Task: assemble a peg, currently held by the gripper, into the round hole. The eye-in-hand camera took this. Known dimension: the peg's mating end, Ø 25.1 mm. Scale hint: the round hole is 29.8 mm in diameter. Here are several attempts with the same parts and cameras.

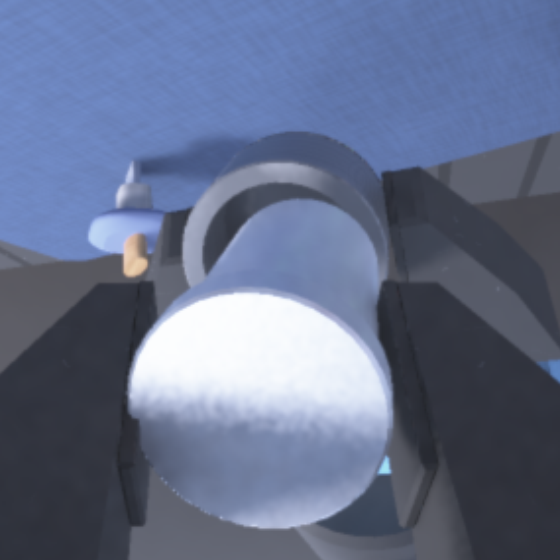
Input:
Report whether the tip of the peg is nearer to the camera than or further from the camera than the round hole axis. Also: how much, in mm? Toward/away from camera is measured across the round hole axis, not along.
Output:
2.9 mm nearer
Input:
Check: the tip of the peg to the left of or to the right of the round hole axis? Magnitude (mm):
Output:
3.9 mm right
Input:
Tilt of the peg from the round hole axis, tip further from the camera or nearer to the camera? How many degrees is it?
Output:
5.3 deg further
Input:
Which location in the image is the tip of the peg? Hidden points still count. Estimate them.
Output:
(303, 268)
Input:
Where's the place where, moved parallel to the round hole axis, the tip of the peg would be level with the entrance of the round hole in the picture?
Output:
(307, 254)

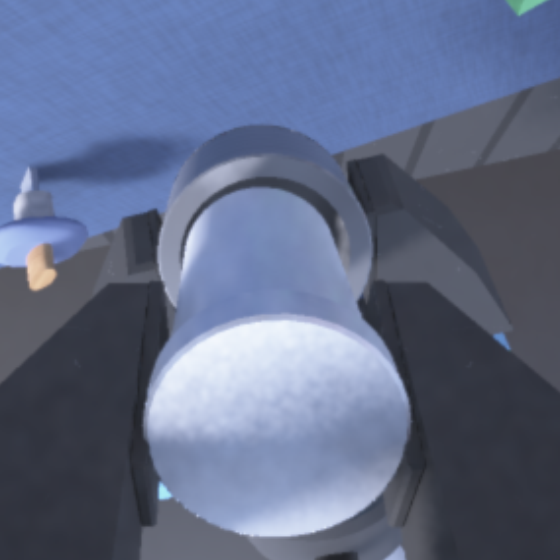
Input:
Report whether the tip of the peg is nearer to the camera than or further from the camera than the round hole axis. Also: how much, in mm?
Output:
2.0 mm nearer
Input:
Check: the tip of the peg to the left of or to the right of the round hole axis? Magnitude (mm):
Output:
0.9 mm left
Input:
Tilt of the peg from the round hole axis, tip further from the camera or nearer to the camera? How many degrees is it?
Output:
0.4 deg further
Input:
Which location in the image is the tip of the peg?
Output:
(259, 255)
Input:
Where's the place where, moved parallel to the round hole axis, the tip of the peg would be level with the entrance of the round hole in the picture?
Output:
(258, 249)

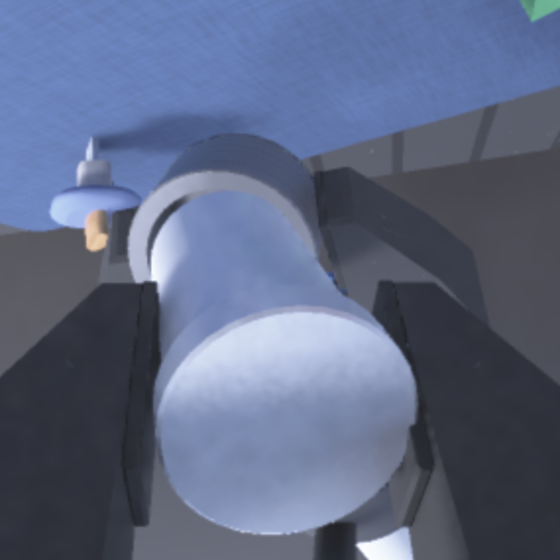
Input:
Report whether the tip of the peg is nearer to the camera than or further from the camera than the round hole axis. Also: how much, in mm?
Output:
8.7 mm nearer
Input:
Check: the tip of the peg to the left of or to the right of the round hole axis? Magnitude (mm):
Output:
0.5 mm right
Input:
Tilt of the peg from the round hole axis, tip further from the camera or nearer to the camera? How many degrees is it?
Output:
11.6 deg further
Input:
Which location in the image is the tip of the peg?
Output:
(224, 259)
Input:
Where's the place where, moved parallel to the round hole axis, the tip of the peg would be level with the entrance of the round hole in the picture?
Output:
(238, 224)

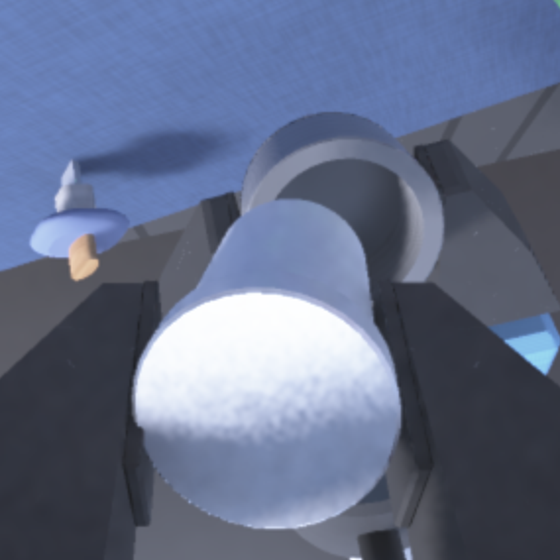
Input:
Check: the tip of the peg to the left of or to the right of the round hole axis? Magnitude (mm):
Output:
10.5 mm left
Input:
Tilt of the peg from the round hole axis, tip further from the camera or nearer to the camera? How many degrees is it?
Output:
7.6 deg further
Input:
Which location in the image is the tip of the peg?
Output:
(291, 268)
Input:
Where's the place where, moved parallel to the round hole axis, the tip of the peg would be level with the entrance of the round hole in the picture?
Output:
(285, 241)

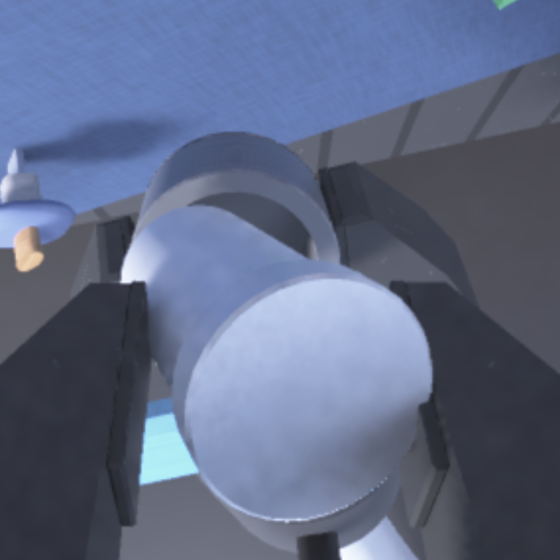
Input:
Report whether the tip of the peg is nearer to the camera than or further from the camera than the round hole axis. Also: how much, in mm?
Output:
1.1 mm nearer
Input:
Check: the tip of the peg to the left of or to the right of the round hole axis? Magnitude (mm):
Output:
7.1 mm left
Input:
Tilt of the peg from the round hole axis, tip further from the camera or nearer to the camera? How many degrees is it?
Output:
12.1 deg further
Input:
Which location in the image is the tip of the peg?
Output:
(192, 276)
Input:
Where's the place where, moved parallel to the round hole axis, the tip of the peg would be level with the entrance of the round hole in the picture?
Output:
(194, 264)

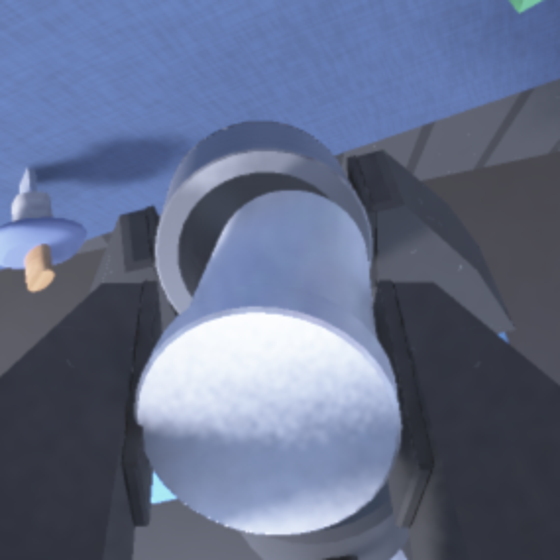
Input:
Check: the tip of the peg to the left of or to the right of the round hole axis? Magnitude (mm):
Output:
4.6 mm right
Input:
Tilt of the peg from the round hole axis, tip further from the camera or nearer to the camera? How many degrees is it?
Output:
2.5 deg further
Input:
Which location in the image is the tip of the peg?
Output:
(291, 258)
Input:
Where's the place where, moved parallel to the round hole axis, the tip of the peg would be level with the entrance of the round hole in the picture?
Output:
(291, 255)

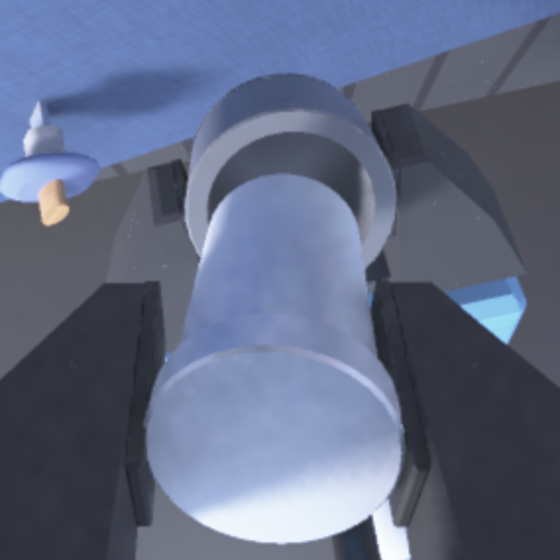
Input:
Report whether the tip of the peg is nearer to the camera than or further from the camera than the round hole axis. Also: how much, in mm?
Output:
0.8 mm further
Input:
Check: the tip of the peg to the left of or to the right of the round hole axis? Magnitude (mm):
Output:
2.0 mm left
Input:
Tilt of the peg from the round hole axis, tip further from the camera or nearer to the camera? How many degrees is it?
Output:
1.0 deg further
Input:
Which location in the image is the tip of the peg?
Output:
(283, 239)
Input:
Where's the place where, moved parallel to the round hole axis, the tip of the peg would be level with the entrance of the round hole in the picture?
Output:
(280, 218)

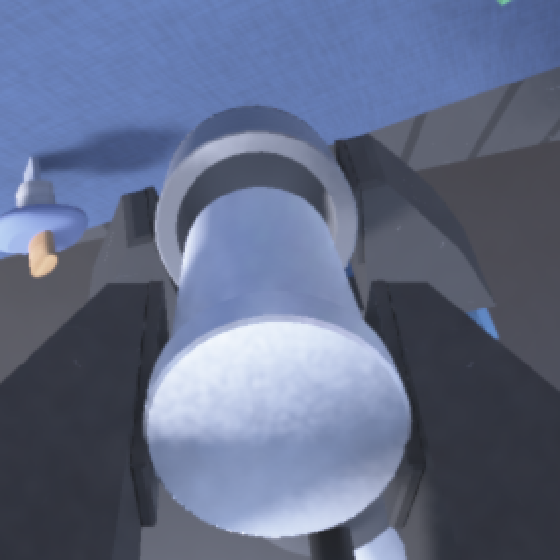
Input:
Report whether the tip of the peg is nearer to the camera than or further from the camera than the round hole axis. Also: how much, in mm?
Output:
0.0 mm
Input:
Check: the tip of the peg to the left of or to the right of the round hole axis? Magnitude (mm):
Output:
0.0 mm
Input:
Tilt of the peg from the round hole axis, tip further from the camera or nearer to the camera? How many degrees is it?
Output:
0.0 deg
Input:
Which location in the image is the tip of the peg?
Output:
(258, 254)
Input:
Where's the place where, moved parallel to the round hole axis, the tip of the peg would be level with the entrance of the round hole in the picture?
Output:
(256, 230)
